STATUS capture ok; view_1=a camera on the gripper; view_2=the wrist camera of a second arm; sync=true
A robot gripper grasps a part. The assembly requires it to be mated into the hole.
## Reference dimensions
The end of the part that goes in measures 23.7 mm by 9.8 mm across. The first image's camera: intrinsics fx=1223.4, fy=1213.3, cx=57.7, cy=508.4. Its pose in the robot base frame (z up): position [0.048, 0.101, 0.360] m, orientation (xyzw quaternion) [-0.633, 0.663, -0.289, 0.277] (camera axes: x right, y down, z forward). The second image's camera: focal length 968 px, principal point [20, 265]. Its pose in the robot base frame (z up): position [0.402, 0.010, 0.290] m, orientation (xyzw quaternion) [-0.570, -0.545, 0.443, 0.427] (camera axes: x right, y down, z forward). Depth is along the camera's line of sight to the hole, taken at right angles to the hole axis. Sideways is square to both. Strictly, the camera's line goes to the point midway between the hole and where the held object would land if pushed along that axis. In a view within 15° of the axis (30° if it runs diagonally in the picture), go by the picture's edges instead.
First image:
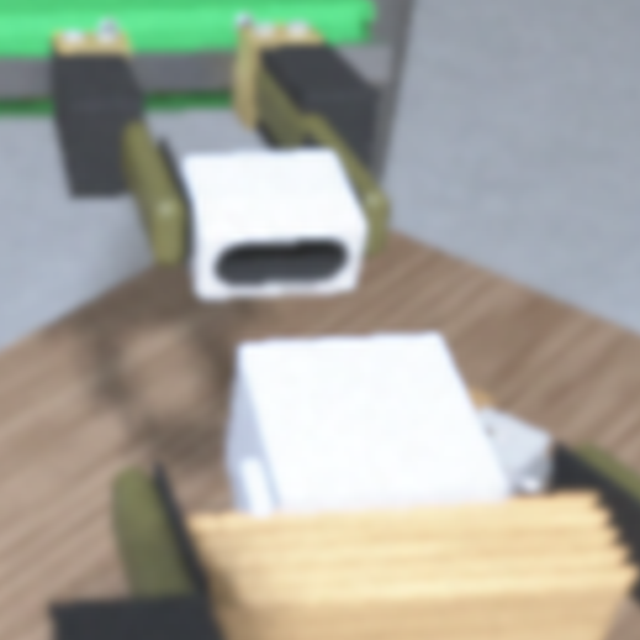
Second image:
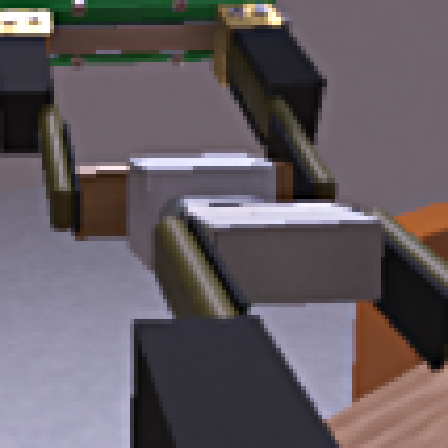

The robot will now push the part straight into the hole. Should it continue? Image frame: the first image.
Yes. It's lined up and straight, so guide it straight in.
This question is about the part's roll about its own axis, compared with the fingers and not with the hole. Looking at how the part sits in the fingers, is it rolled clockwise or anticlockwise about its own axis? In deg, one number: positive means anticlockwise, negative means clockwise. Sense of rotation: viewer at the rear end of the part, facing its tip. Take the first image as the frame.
0
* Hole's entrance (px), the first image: [281, 262]
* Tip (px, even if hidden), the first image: [315, 363]
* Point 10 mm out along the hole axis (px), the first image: [293, 297]
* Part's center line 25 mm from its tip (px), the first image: [352, 475]
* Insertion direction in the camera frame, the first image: [-0.07, -0.73, 0.68]
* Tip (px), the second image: [221, 222]
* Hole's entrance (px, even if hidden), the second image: [257, 241]
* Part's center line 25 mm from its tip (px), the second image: [196, 208]
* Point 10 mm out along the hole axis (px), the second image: [242, 233]
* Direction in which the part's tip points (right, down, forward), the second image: [0.04, 0.18, -0.98]
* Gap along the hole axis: 26.9 mm
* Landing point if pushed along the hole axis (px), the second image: [257, 241]
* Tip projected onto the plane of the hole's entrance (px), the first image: [281, 262]
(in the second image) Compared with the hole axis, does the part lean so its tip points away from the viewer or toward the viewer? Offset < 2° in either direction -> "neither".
neither
